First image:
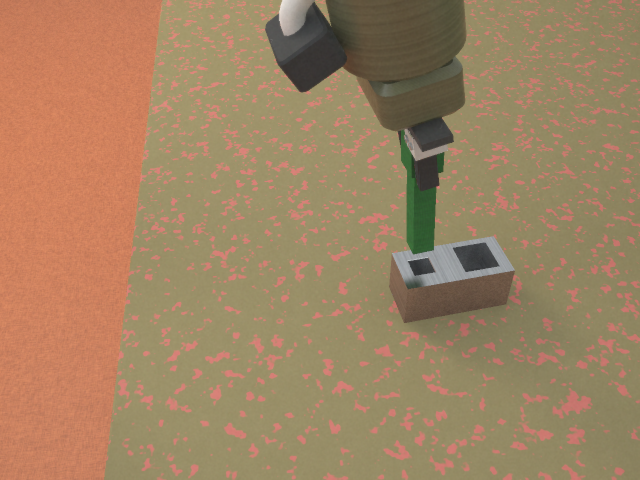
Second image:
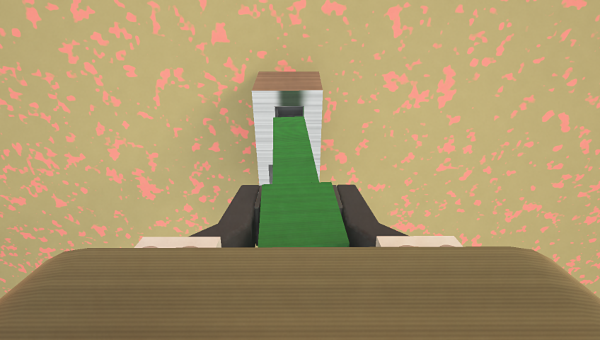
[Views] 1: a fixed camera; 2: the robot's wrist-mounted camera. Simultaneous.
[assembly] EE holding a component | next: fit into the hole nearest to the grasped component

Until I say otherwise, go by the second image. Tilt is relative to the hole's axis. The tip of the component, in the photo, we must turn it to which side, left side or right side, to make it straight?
right
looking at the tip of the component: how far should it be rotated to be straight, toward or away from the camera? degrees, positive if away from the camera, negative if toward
-3.1°
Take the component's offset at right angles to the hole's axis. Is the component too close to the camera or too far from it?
Too close
